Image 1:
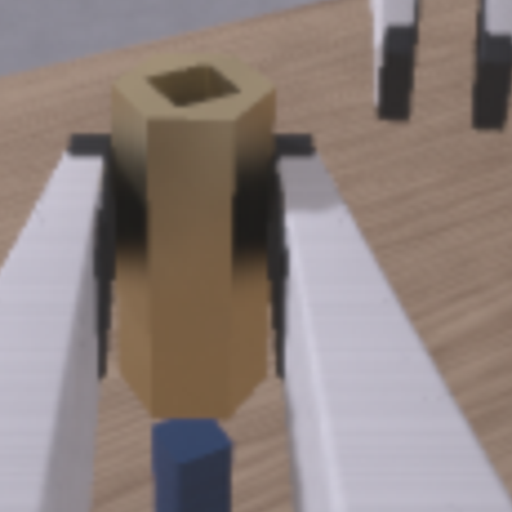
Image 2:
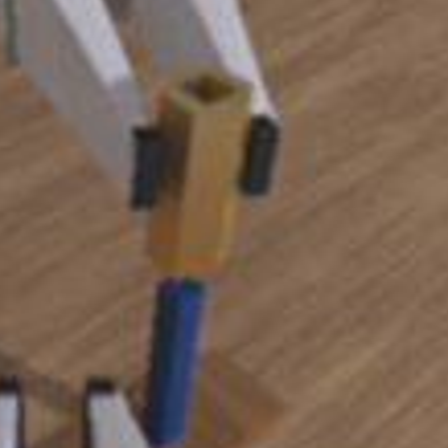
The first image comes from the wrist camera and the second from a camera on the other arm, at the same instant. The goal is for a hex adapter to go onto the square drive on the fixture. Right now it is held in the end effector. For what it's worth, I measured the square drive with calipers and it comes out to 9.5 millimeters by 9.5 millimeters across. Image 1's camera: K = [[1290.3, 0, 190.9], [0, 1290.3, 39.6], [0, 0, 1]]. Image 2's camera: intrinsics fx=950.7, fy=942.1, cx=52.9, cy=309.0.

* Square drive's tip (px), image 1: [192, 434]
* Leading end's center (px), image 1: [192, 376]
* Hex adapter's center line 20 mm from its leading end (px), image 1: [192, 263]
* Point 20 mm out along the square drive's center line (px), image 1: [192, 327]
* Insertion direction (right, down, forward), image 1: [0.00, 0.91, 0.42]
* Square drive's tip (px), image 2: [181, 284]
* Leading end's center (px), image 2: [185, 253]
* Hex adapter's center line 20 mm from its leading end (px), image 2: [193, 190]
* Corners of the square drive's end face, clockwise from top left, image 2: [155, 282], [181, 267], [206, 286], [180, 302]
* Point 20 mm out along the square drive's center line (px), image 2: [189, 226]
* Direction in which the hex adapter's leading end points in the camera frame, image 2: [-0.01, 0.71, 0.70]
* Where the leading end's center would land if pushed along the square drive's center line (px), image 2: [180, 284]
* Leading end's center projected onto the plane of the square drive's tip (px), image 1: [192, 434]
